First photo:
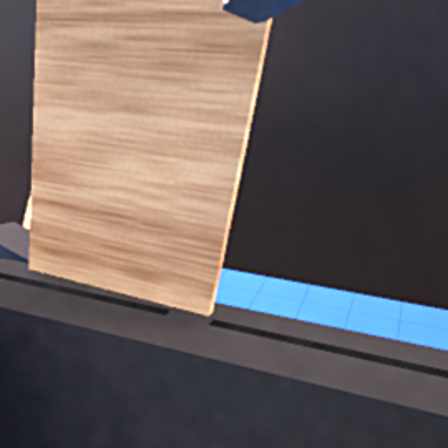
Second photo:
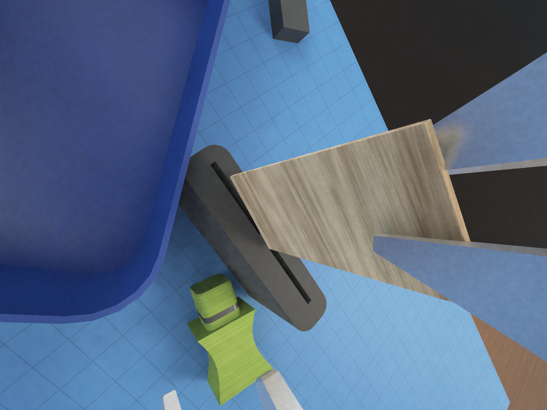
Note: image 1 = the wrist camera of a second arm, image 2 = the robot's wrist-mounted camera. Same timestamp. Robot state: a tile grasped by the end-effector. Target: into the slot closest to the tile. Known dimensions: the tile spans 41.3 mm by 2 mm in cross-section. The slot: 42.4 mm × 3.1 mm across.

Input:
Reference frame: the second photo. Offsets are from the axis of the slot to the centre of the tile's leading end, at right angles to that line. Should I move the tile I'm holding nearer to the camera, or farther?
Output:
I should move it nearer.

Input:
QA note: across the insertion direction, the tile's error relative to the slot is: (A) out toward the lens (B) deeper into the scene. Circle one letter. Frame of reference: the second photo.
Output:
B

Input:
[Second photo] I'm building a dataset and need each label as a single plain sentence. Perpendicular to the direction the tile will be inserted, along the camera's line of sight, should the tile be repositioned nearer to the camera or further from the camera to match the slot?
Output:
It should be repositioned nearer to the camera.

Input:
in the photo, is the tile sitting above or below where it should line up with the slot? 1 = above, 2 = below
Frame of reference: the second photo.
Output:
2

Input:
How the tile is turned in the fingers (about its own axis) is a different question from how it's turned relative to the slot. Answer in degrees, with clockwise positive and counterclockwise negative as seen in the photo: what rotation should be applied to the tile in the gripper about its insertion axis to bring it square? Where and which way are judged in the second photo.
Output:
+31°

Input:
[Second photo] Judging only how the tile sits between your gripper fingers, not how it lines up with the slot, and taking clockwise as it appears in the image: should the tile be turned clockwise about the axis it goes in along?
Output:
Yes

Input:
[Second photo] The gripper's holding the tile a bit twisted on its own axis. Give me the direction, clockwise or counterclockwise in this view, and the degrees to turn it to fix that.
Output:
Clockwise, 31°

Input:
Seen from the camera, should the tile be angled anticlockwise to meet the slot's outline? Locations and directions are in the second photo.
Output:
Yes

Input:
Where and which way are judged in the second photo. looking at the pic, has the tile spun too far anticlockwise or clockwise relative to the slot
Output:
clockwise
